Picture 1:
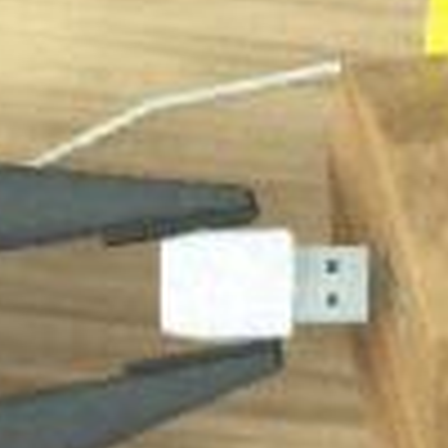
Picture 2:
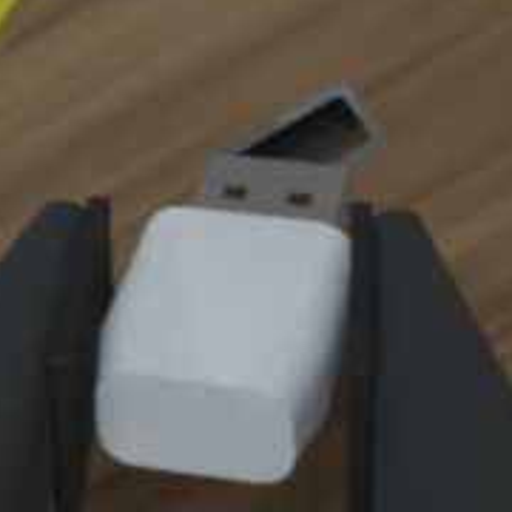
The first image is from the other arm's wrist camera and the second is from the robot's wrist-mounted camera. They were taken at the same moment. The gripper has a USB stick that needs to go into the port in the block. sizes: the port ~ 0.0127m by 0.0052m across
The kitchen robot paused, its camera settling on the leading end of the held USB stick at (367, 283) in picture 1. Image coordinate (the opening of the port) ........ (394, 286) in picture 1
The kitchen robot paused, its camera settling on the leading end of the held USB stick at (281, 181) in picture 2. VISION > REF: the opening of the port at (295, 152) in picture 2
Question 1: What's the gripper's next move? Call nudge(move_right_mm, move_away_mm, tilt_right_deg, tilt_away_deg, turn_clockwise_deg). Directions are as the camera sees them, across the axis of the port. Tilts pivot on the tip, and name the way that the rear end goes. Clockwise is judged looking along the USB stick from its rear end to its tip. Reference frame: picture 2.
nudge(1.1, -0.8, 9, -7, -34)
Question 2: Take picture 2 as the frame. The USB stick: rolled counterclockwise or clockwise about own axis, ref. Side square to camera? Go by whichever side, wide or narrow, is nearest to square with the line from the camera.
counterclockwise
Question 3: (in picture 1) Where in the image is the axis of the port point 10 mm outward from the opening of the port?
(332, 296)
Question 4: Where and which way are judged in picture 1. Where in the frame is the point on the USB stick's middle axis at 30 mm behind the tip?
(178, 285)
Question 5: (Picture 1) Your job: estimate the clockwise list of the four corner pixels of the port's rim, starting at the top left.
(385, 245), (405, 308), (403, 328), (383, 264)
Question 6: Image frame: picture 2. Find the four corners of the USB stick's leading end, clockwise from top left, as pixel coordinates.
(211, 151), (351, 165), (351, 211), (212, 196)
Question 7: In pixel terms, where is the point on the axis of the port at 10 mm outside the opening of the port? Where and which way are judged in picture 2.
(292, 207)
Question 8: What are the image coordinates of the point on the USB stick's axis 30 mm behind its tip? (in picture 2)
(201, 406)
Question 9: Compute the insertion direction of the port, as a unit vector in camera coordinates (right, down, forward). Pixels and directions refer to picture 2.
[0.11, -0.32, 0.94]
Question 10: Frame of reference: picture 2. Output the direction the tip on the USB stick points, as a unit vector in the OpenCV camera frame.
[0.26, -0.42, 0.87]
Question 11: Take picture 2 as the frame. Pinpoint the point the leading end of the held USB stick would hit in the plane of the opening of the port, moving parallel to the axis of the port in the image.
(282, 160)
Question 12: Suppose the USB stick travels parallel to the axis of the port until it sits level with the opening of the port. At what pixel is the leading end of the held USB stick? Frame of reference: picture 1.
(392, 279)
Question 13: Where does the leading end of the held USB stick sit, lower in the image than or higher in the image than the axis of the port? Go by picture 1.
higher
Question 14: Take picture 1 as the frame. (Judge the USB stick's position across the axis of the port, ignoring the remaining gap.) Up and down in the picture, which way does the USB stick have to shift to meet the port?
Down
